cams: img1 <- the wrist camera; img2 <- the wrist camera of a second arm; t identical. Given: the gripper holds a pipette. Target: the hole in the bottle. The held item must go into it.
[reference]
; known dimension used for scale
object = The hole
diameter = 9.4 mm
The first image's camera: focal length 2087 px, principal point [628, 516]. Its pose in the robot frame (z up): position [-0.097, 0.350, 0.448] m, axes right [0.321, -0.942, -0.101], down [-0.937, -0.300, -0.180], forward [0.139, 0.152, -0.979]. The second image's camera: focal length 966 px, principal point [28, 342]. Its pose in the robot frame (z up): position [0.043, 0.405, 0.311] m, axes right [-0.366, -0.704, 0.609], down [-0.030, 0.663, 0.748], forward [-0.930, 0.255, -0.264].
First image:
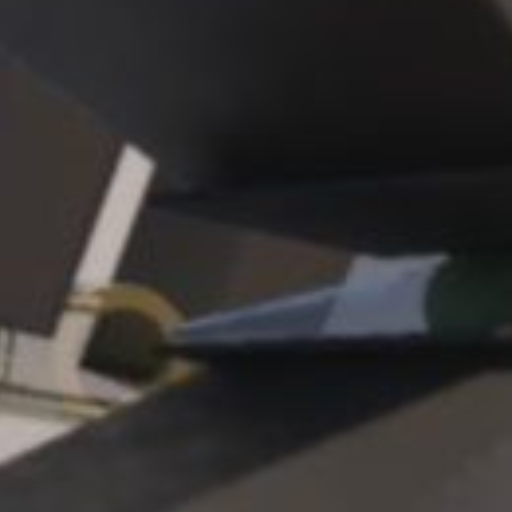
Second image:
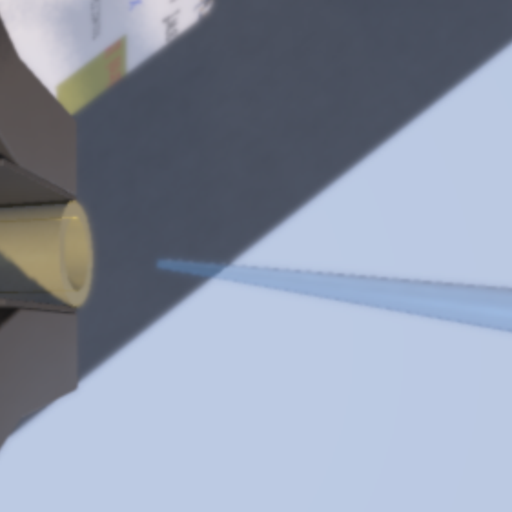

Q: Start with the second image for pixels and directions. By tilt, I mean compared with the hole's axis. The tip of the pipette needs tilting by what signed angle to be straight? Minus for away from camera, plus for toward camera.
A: +2°

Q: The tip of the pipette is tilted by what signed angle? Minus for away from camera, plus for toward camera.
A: -2°

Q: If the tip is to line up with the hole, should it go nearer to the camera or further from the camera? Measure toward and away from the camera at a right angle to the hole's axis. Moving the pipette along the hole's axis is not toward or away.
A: Further

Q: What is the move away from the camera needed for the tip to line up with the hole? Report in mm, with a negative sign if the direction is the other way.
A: 2

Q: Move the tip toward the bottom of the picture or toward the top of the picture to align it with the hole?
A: Up

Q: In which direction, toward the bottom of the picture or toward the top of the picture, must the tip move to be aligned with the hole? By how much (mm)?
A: 2 mm up

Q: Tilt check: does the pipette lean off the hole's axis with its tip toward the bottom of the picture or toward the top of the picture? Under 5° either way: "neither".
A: Up

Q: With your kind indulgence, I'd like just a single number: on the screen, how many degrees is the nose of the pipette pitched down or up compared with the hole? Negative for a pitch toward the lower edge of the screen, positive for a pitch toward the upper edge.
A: +9°
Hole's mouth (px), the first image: [124, 359]
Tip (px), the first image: [175, 333]
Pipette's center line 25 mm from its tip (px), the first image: [289, 322]
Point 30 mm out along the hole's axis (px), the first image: [301, 379]
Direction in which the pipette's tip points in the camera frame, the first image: [-0.52, -0.04, 0.85]
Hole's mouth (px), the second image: [76, 254]
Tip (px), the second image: [158, 263]
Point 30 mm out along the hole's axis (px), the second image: [325, 243]
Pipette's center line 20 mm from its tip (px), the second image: [330, 286]
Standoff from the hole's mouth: 11 mm
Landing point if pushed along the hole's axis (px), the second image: [70, 266]
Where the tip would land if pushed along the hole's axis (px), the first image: [115, 328]
